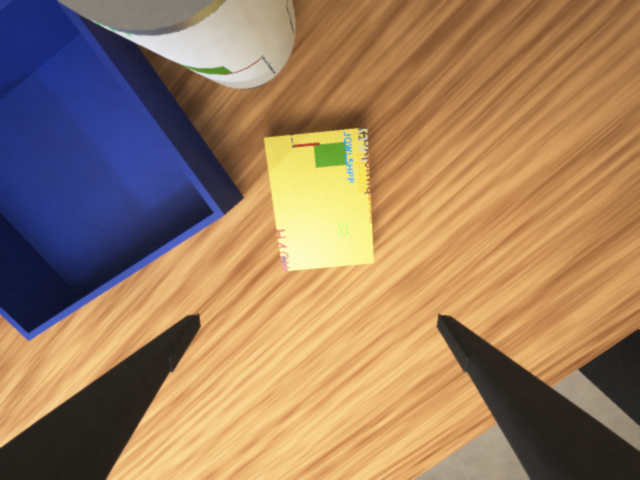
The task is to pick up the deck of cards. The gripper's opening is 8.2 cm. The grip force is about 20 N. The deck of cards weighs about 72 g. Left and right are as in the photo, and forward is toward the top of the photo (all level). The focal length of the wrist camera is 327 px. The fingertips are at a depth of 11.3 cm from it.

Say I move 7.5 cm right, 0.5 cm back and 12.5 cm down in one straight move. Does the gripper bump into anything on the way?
Yes.

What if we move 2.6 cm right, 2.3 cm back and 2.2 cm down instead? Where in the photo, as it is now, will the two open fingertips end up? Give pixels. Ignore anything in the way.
(283, 339) and (473, 340)

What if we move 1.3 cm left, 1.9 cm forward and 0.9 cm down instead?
(165, 258) and (398, 258)

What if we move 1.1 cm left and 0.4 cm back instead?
(171, 330) and (405, 331)

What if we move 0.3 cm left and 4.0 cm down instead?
(223, 273) and (401, 273)

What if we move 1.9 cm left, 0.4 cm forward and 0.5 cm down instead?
(149, 304) and (379, 304)

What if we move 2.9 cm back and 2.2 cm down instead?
(224, 350) and (412, 350)
